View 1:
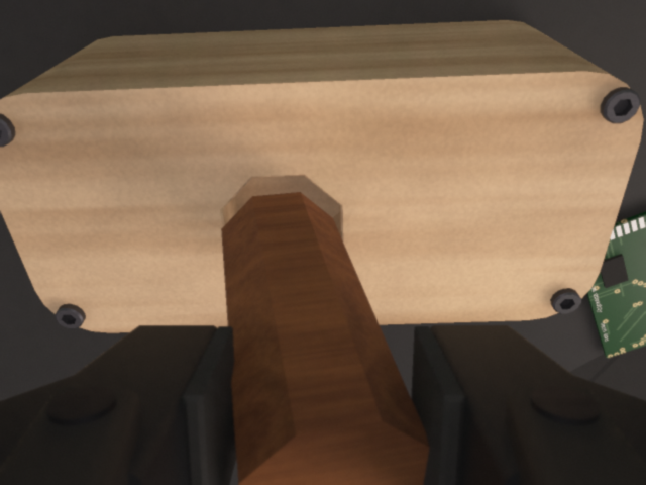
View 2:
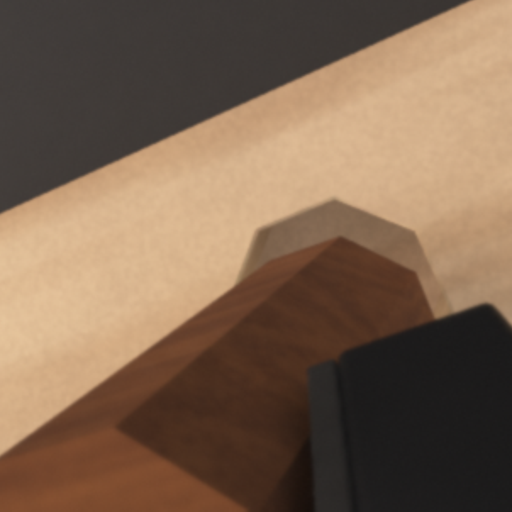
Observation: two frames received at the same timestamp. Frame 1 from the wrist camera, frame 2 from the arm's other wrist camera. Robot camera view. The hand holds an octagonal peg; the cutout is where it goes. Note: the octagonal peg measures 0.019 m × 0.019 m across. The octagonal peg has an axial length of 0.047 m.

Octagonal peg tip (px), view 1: (279, 243)
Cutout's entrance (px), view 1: (283, 229)
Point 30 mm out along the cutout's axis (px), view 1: (269, 343)
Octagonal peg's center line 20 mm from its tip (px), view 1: (296, 316)
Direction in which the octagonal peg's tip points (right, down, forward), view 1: [-0.20, -0.53, 0.82]
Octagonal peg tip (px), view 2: (340, 338)
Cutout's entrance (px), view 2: (337, 309)
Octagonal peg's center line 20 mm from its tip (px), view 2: (280, 417)
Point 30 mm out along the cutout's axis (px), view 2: (311, 392)
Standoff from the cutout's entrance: 7 mm
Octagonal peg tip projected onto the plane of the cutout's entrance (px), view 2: (344, 323)
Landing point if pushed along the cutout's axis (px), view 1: (281, 222)
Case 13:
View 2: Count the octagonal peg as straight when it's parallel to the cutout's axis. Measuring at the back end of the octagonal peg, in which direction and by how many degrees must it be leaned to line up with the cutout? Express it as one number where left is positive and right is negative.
-10.1°
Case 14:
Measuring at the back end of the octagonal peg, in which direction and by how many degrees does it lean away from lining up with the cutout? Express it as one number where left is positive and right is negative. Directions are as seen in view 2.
+10.1°
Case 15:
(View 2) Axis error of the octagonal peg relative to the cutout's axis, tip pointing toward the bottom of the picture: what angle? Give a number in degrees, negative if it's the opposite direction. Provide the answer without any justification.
-4.7
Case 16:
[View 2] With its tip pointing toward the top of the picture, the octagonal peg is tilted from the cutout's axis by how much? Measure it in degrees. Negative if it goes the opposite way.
4.7
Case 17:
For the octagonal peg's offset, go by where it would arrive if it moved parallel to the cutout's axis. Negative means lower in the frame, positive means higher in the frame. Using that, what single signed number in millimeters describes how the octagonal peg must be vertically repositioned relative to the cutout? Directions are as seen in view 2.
+1 mm
